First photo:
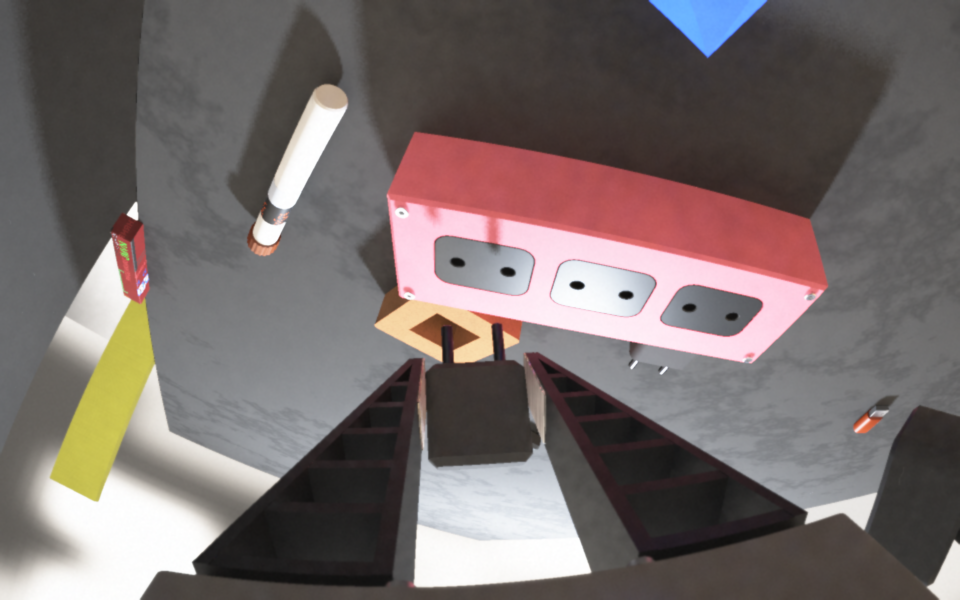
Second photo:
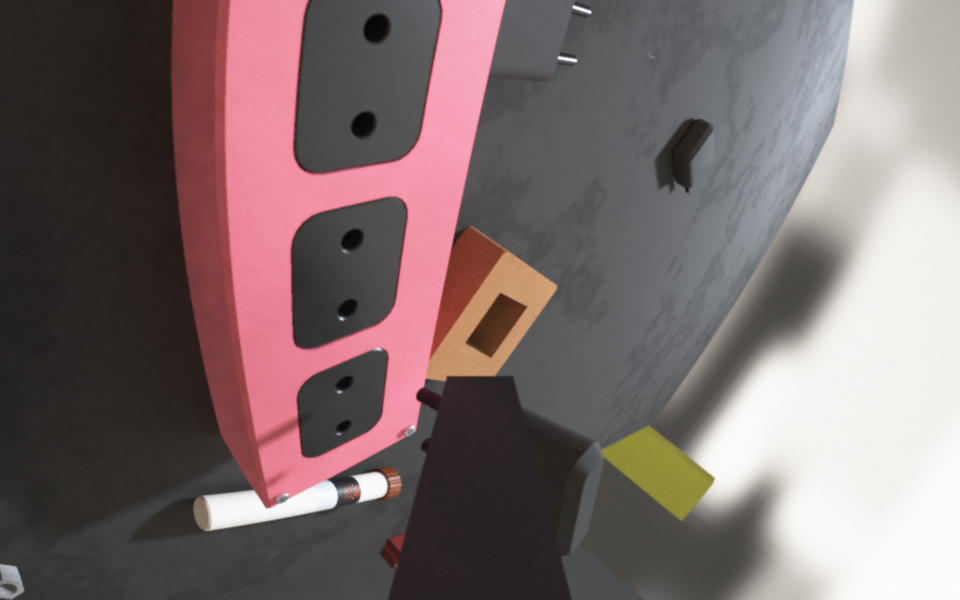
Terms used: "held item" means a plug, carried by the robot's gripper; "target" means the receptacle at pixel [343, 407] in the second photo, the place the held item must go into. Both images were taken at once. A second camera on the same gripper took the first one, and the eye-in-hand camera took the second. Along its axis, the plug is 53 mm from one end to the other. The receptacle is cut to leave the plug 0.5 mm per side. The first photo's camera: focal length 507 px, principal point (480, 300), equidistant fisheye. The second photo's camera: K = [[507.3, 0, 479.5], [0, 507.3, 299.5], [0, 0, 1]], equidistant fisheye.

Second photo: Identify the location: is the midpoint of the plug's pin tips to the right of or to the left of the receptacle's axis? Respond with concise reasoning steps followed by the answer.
Leading end at (422, 419), receptacle at (343, 407)
Gap along the axis ≈ 15.7 mm
Pushed straight in, it lands at (389, 385)
Its miss has a component of 48.7 px right
Scale that way ≈ 3.38 px/mm
Offset = 48.7 / 3.38 = 14.4 mm
Final answer: Right
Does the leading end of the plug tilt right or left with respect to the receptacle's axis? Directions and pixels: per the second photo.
Left
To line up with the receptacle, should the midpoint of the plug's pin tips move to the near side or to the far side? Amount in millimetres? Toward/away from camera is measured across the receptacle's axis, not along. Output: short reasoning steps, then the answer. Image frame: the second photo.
The second photo: leading end at (422, 419), receptacle at (343, 407)
The first photo: leading end at (471, 325), receptacle at (482, 267)
Let g be the gap along the axis, d the offset away from the second photo's camera, and s the offset to the right in the second photo
s ≈ 14.4 mm
In the second photo it looks 17.1 mm out along the axis: 0.85 g + 0.53 d - 0.03 s = 17.1
In the first photo it looks 0.9 mm across the axis (right is positive): -0.84 d + 0.54 s = 0.9
Solving: g = 15.5 mm, d = 8.2 mm
Final answer: Near side, 8.2 mm
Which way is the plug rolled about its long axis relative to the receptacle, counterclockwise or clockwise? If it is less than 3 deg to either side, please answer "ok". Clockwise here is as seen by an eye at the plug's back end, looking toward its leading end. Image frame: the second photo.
ok
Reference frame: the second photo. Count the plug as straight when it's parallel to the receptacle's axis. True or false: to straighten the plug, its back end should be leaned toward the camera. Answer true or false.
false
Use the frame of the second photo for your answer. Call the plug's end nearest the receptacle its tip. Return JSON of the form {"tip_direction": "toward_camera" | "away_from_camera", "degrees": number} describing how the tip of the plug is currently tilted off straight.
{"tip_direction": "away_from_camera", "degrees": 10}
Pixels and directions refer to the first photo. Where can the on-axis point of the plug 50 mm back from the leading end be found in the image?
(480, 456)
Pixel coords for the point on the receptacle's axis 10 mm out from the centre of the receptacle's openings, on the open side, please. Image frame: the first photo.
(477, 289)
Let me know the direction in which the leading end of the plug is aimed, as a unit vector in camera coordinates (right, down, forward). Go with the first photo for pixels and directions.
[-0.07, -0.89, 0.46]
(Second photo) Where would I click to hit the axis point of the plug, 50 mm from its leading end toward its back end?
(573, 503)
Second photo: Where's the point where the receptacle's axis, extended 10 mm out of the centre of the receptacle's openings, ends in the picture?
(363, 430)
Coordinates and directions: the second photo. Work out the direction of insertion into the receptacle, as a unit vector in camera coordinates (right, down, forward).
[-0.68, -0.54, 0.50]
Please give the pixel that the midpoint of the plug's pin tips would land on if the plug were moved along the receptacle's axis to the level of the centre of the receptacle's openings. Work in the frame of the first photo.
(479, 292)
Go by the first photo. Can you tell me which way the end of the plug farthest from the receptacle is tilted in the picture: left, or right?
Right
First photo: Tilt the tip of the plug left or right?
Right
